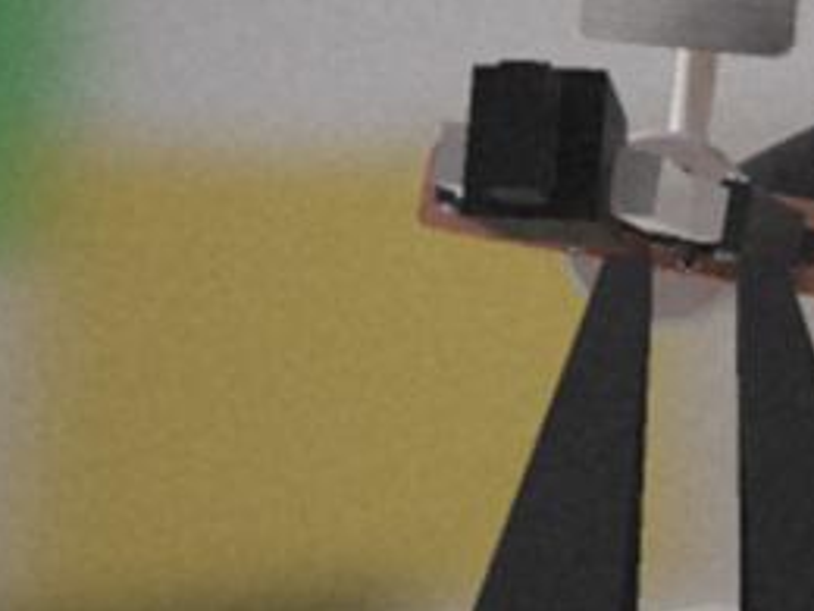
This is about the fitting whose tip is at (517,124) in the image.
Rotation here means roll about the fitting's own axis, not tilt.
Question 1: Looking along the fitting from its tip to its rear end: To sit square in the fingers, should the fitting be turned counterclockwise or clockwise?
Clockwise

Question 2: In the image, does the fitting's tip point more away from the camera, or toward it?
Toward

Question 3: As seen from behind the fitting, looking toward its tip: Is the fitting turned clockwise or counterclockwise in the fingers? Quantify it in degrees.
Clockwise, 8°
